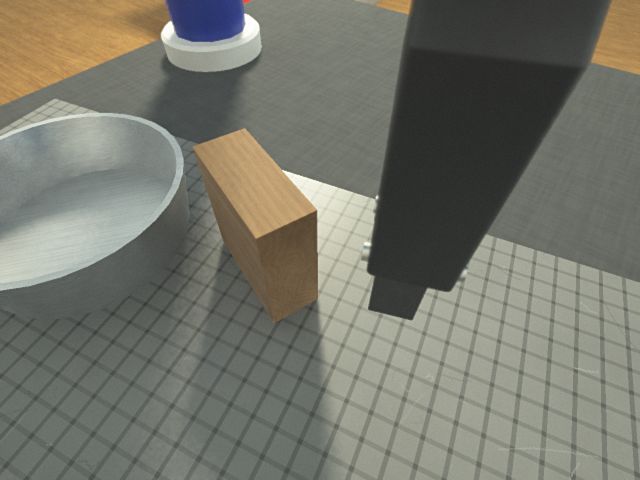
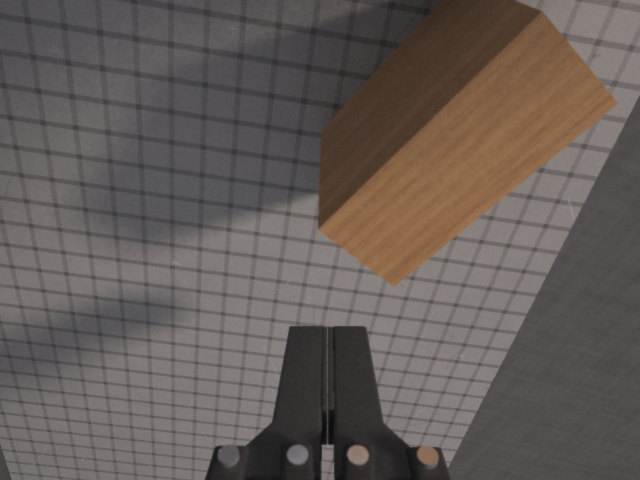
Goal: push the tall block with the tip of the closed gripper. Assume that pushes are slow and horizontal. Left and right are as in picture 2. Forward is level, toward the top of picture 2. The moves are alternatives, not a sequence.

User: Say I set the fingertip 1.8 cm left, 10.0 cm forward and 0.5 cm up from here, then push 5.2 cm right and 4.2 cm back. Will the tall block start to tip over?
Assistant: Yes

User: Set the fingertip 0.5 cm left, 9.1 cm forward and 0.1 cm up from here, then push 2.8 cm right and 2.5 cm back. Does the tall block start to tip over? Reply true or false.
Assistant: true

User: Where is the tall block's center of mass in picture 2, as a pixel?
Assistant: [429, 121]
